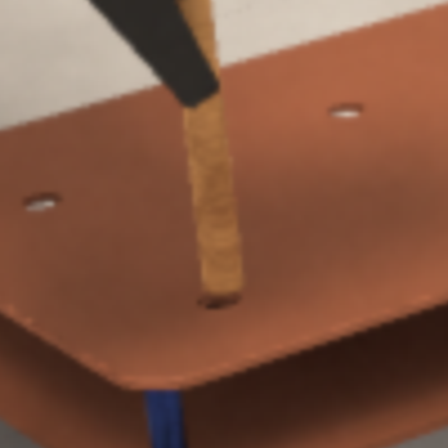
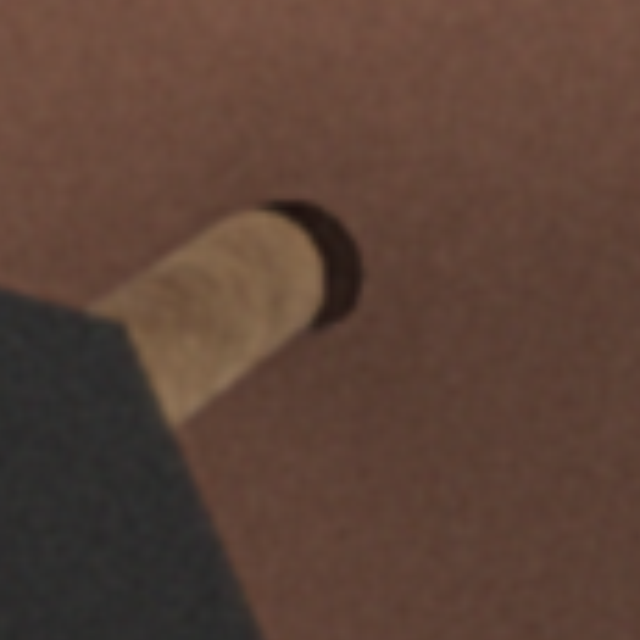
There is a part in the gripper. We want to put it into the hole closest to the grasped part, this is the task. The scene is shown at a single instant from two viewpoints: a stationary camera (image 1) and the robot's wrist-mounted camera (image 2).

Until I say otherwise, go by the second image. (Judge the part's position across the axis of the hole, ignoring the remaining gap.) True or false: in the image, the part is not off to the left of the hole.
False
